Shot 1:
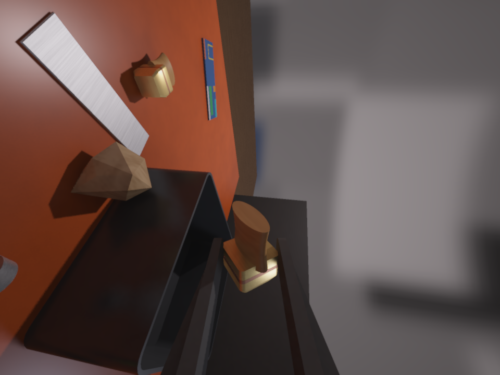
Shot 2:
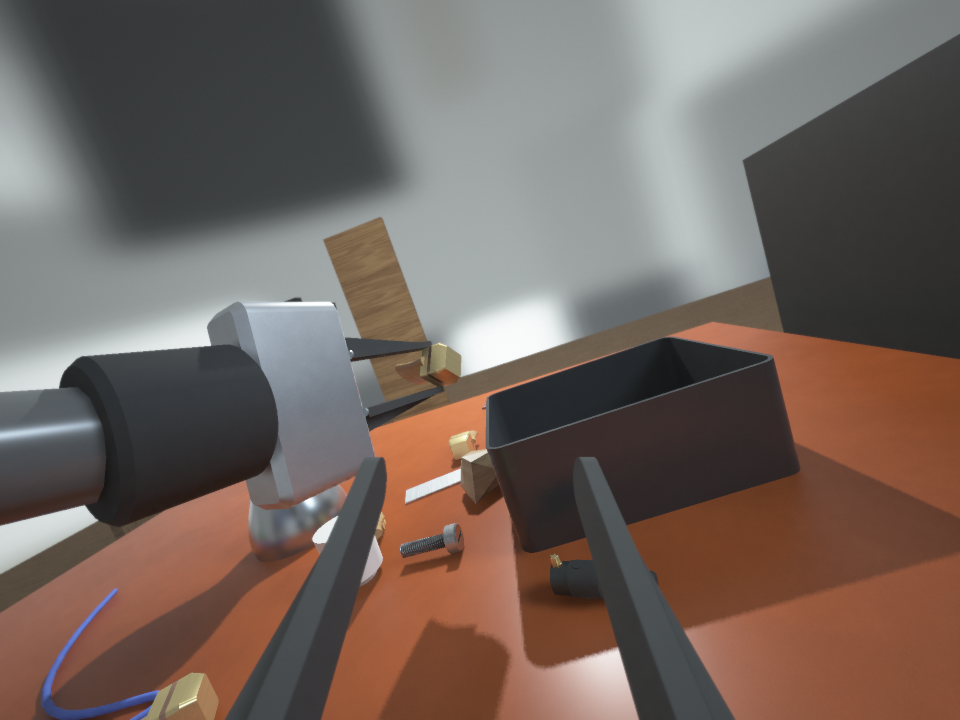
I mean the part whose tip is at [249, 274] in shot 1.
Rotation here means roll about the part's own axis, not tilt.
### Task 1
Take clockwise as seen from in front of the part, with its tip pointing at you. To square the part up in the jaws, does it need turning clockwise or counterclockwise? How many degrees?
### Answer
Counterclockwise, 30°
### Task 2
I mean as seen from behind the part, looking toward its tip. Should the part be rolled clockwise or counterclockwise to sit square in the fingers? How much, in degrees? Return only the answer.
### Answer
Clockwise, 30°
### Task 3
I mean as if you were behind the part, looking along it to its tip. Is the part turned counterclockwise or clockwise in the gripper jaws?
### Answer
Counterclockwise
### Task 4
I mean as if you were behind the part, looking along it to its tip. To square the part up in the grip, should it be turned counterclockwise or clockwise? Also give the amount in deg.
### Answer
Clockwise, 30°
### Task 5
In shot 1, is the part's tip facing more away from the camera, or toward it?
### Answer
Away
